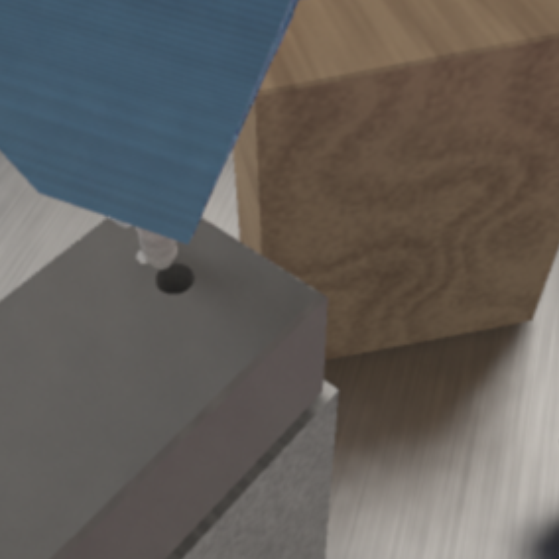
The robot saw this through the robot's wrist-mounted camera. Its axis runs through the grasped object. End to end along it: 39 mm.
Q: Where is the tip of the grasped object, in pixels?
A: x=162, y=261
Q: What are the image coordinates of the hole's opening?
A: x=174, y=278
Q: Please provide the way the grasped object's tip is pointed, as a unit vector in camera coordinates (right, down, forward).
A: [0.15, 0.68, 0.72]
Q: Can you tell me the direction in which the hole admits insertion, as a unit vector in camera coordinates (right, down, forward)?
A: [0.14, 0.70, 0.70]
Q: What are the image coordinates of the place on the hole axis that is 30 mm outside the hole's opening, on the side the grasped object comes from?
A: x=140, y=79
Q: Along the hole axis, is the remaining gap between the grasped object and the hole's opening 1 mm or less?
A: Yes
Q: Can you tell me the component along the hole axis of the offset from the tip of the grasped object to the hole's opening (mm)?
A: 0 mm
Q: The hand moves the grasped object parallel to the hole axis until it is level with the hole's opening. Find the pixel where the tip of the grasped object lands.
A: x=162, y=262
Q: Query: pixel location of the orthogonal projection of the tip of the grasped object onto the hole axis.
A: x=174, y=277
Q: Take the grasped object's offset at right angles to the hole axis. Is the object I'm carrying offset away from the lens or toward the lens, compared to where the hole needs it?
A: It's offset away from the lens.
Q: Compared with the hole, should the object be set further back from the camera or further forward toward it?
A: Further forward
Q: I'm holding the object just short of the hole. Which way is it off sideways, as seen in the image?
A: Left.
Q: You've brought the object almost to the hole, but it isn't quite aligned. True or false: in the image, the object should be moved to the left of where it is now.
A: False
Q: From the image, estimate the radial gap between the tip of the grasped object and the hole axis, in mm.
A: 3 mm
